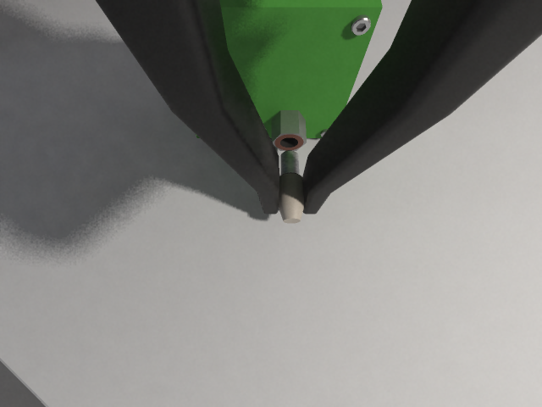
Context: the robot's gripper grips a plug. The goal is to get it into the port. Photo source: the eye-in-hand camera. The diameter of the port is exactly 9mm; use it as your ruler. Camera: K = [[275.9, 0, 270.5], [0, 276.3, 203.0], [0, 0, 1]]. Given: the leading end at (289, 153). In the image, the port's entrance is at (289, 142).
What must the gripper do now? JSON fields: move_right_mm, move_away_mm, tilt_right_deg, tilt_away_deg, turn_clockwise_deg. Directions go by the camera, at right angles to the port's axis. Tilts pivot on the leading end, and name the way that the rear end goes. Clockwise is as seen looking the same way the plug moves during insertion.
{"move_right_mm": 0.0, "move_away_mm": 0.0, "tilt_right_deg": 0, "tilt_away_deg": 0, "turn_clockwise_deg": 0}
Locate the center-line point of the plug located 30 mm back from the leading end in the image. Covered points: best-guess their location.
(291, 211)
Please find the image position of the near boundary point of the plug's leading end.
(289, 150)
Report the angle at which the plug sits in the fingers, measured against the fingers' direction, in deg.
89 degrees
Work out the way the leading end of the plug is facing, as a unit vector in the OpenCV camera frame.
[-0.01, -0.93, 0.36]
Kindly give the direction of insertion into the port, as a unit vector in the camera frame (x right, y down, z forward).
[0.00, -0.93, 0.35]
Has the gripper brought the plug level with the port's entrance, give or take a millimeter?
No
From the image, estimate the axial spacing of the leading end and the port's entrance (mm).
6.1 mm
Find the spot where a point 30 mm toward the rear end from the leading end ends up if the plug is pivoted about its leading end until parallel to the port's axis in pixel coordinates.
(290, 211)
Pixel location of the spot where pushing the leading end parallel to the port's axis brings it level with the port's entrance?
(289, 142)
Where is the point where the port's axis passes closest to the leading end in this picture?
(289, 153)
